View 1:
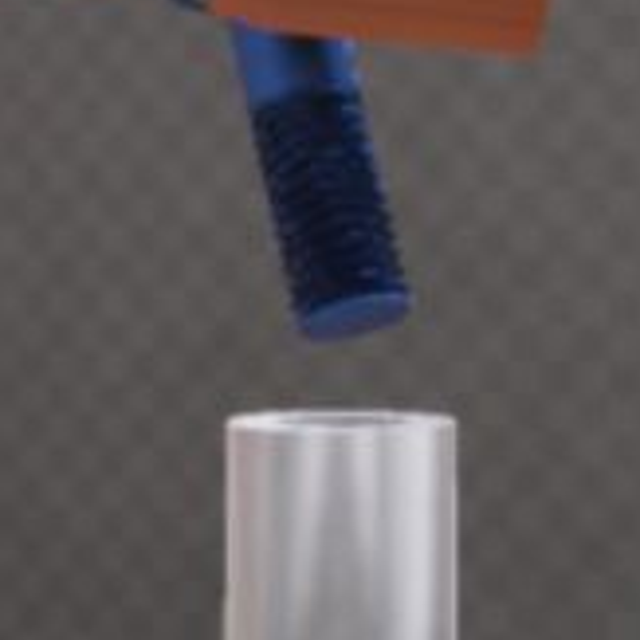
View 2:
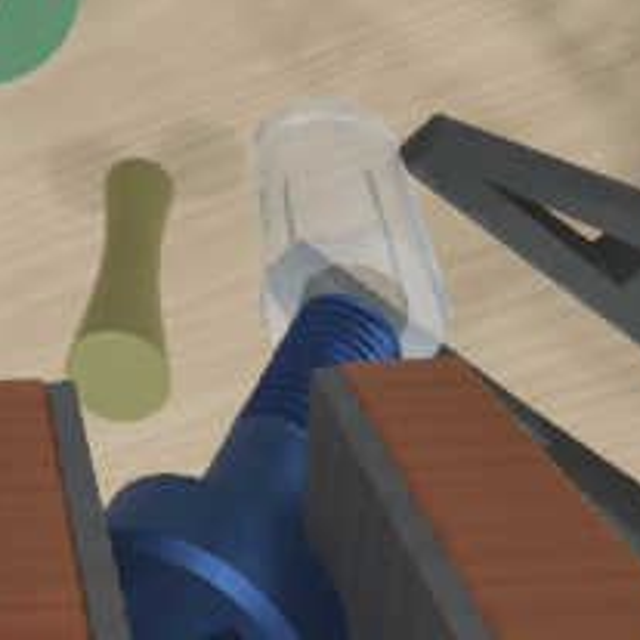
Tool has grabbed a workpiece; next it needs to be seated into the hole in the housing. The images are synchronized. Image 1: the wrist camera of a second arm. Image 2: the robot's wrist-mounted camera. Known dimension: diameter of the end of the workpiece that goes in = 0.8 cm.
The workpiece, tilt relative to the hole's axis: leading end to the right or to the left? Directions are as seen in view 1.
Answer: Right

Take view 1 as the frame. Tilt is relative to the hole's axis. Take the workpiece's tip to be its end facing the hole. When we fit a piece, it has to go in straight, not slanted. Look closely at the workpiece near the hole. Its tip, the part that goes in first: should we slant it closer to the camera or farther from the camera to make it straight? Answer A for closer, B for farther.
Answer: B

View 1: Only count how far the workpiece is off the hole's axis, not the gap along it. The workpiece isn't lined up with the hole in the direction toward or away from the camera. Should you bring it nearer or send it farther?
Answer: Nearer
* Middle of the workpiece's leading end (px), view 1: [355, 322]
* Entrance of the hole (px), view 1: [341, 421]
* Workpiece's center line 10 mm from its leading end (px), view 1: [322, 180]
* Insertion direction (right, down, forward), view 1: [0.00, 1.00, -0.06]
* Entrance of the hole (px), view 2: [352, 310]
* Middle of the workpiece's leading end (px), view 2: [348, 338]
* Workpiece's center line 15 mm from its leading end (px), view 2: [283, 468]
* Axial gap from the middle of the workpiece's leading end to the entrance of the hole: 0.0062 m
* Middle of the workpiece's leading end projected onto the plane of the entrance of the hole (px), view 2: [339, 288]
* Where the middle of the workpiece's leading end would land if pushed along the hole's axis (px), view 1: [355, 418]
